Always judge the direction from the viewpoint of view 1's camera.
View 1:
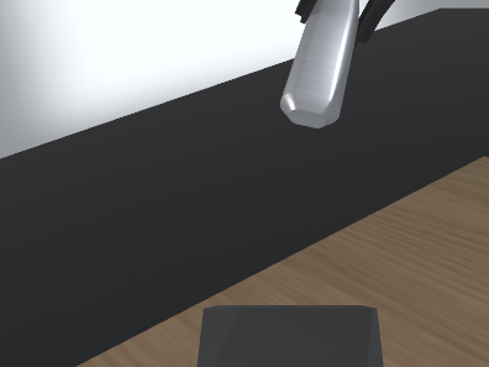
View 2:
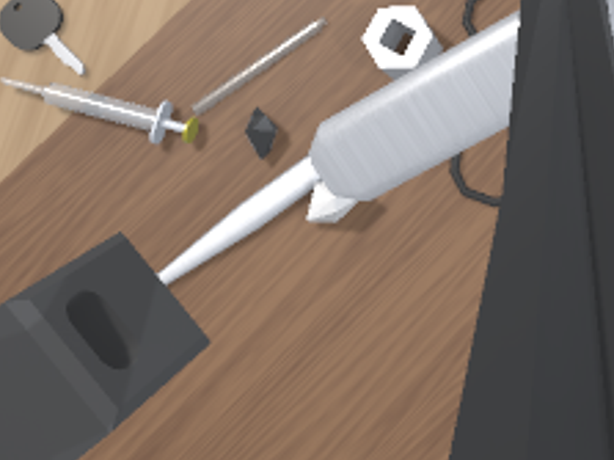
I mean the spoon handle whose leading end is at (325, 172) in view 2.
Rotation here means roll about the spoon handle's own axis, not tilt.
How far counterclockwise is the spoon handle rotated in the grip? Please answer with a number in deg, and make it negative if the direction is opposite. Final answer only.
14

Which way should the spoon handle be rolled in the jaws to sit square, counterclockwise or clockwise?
clockwise
